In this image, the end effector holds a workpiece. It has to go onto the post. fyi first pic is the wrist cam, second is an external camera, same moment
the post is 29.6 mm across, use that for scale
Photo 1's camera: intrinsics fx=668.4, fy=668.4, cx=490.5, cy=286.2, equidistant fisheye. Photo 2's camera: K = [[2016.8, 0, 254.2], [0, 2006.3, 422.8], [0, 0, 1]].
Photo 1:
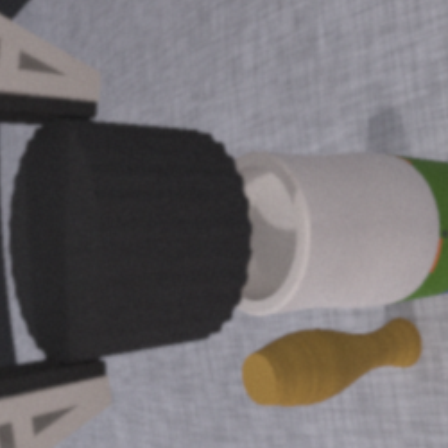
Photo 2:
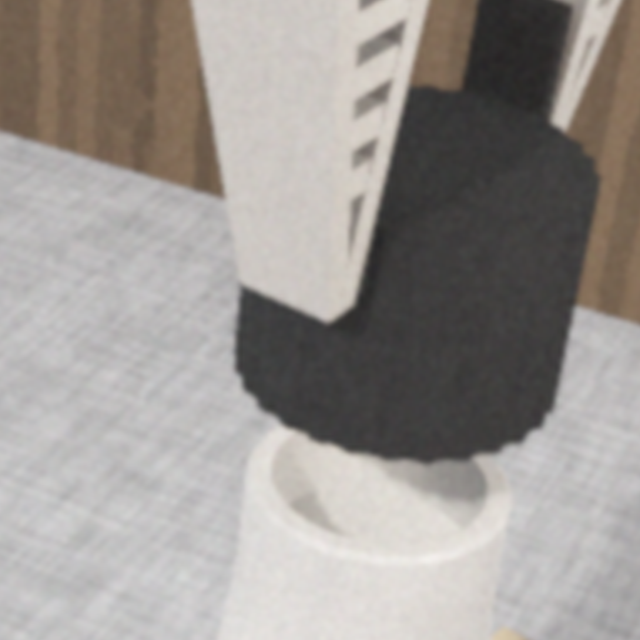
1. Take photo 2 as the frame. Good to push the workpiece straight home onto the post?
Yes. It's lined up and straight, so guide it straight on.
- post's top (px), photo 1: [250, 233]
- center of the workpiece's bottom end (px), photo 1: [186, 235]
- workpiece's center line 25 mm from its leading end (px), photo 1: [50, 241]
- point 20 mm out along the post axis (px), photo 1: [157, 237]
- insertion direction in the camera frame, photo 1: [0.49, -0.09, 0.87]
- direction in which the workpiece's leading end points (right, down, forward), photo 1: [0.49, -0.08, 0.87]
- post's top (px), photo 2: [379, 478]
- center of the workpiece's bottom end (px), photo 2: [394, 370]
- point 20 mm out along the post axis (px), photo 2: [402, 325]
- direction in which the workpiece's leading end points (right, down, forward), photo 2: [-0.09, 0.83, 0.56]
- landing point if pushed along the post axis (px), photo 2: [379, 477]
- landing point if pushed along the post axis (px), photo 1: [250, 232]
